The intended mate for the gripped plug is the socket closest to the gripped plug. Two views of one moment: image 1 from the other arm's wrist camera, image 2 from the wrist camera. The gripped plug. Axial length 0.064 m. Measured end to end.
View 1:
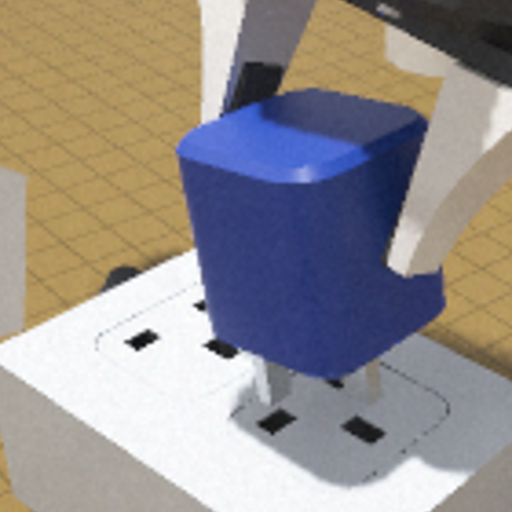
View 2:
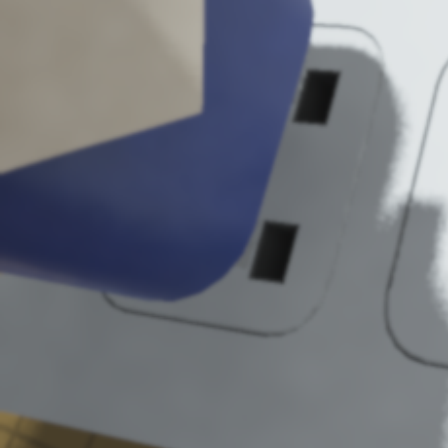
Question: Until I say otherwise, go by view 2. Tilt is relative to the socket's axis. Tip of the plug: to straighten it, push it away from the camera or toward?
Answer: Toward
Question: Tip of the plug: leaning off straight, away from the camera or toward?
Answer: Away
